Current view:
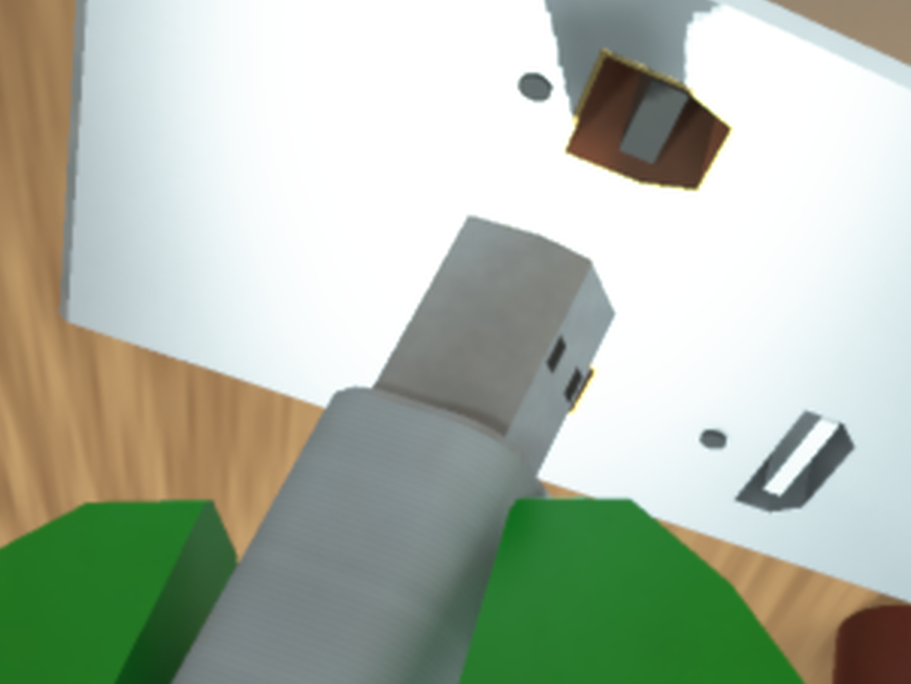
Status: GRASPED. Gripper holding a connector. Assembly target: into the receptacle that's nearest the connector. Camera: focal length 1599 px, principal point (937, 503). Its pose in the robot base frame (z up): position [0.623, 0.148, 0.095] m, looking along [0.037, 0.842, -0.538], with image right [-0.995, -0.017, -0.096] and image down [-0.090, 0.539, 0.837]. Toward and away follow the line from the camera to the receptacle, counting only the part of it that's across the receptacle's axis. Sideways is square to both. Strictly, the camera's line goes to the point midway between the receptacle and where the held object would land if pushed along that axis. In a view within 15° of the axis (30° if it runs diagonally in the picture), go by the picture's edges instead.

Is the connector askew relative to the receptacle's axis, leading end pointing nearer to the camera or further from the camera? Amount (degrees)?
Nearer, 14°
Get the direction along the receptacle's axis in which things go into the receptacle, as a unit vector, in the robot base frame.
[0.00, 0.00, -1.00]
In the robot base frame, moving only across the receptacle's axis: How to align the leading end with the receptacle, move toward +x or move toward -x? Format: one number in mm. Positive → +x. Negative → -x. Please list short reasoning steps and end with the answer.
Move to the right ≈ 3.4 mm, along [-0.94, 0.34, 0.00]
Move further from the camera ≈ -3.5 mm, along [0.34, 0.94, 0.00]
x: 3.4 × -0.94 + -3.5 × 0.34 = -4.4 mm
=> -4.4
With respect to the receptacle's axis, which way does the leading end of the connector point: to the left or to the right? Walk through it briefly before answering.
Leading end at (548, 267)
20 mm back along its center line: (385, 583)
If it were straight, that would be at (457, 573)
The difference has a component of 70.2 px to the left
At about 20.62 px/mm, that's 70.2 / 20.62 = 3.4 mm
Its tail end leans asin(3.4 / 20) = 10° that way, so its leading end points to the right
=> Right
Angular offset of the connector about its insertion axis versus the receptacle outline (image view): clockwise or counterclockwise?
counterclockwise
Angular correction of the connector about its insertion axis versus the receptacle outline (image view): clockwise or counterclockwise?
clockwise
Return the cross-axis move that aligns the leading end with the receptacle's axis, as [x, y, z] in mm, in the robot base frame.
[-4.3, -2.1, 0.0]
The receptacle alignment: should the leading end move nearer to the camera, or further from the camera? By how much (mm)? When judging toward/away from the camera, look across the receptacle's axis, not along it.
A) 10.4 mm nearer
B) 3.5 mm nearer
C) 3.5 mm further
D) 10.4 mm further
B
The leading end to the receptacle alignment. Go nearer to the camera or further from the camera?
Nearer
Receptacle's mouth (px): (650, 133)
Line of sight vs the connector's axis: 67°
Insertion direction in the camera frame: [0.10, -0.84, 0.54]
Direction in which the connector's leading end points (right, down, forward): [0.33, -0.87, 0.36]
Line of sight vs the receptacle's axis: 47°
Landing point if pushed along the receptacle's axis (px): (582, 153)
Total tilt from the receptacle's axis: 17°
